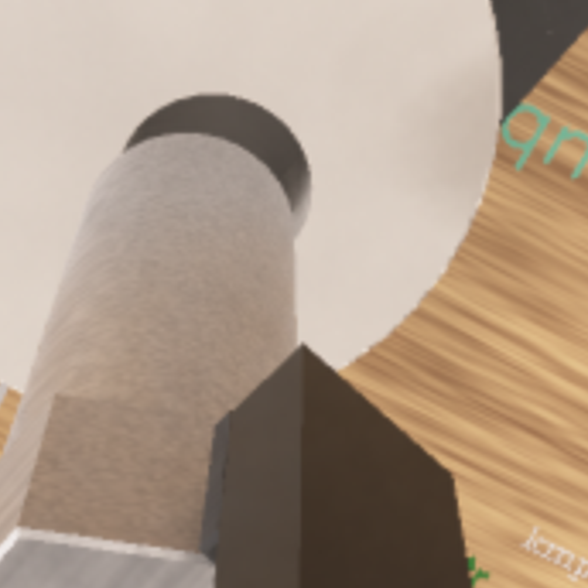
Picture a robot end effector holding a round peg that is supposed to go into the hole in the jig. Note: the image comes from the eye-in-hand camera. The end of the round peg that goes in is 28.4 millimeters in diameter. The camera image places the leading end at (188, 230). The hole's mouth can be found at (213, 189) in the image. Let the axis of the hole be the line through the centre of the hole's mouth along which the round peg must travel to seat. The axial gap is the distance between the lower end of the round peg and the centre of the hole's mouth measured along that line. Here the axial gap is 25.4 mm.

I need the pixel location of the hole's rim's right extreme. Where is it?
(310, 206)
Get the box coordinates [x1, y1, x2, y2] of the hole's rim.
[115, 93, 311, 281]
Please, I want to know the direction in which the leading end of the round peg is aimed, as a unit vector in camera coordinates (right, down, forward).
[-0.01, -0.27, 0.96]
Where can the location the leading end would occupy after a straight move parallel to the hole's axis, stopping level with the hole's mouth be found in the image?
(199, 174)
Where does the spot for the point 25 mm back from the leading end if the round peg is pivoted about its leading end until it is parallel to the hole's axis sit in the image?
(174, 298)
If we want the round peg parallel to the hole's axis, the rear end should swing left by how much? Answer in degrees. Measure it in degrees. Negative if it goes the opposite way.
1.0
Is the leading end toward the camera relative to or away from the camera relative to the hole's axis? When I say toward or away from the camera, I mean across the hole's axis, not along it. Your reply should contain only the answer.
Toward
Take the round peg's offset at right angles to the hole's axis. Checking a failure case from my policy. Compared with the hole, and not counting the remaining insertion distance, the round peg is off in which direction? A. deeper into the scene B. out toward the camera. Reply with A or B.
B
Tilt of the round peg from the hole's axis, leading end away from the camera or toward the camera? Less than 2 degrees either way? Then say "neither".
neither
